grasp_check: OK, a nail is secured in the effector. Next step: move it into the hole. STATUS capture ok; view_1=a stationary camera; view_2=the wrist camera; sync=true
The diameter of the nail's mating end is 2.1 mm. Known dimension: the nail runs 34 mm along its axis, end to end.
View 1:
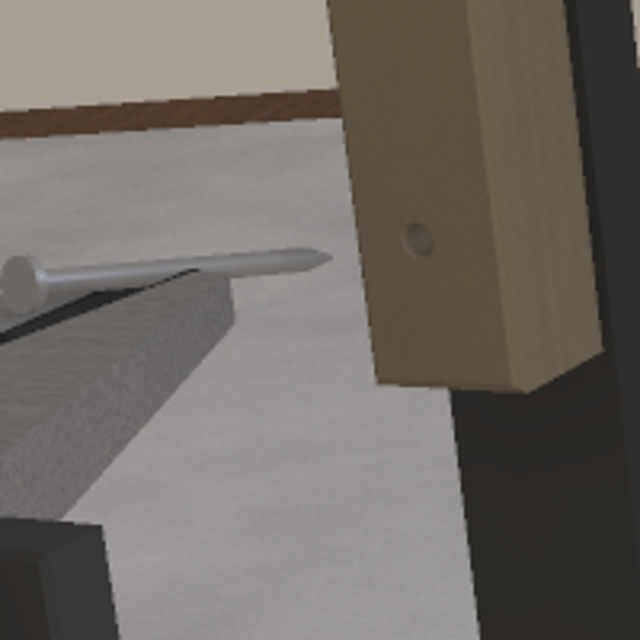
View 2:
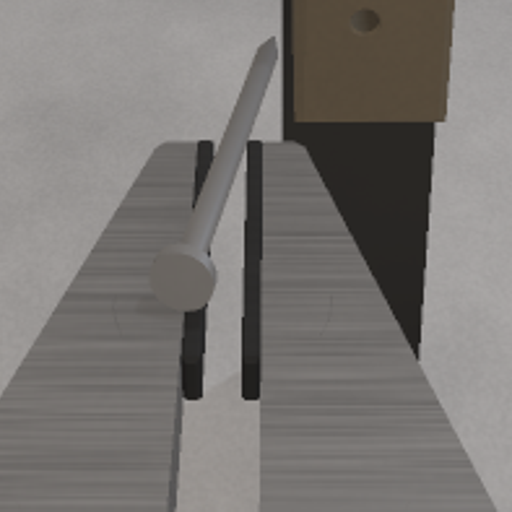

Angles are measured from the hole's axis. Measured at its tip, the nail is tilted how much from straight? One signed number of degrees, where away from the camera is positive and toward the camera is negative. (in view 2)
+11°

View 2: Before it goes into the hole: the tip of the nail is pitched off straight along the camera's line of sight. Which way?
Away from the lens

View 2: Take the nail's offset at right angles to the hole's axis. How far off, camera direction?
1 mm too far from the camera.

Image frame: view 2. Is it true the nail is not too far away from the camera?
No

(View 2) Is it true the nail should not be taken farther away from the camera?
Yes

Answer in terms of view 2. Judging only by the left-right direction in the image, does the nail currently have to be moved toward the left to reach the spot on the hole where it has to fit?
No

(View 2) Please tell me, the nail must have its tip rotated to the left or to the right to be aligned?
To the left.

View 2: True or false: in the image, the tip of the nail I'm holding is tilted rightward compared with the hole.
True

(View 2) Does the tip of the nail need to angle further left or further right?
Further left
